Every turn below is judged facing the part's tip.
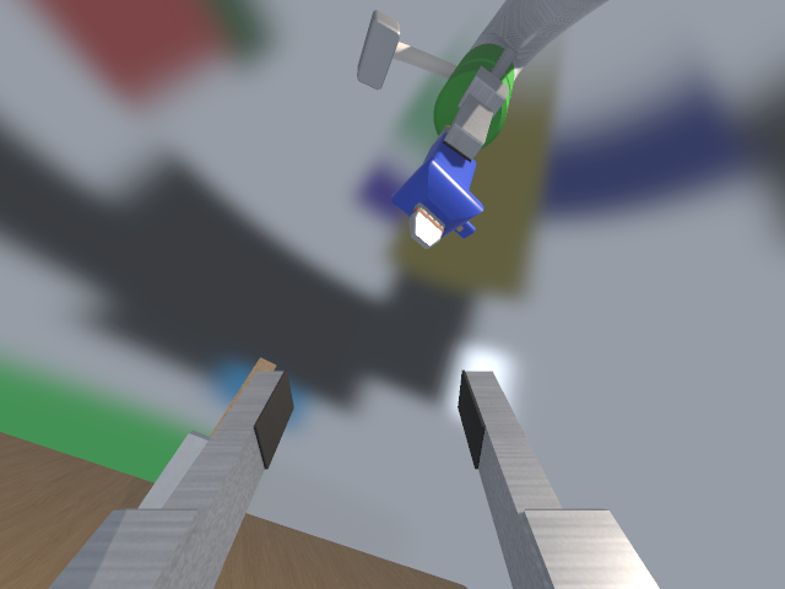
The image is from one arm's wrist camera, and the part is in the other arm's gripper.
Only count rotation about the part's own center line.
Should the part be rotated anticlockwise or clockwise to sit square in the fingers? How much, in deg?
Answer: anticlockwise, 12 degrees
